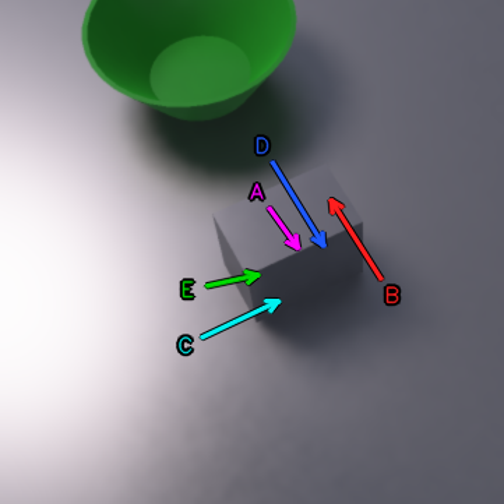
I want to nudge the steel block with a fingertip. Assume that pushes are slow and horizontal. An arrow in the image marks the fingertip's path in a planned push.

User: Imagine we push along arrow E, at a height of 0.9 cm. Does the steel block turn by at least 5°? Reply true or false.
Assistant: false
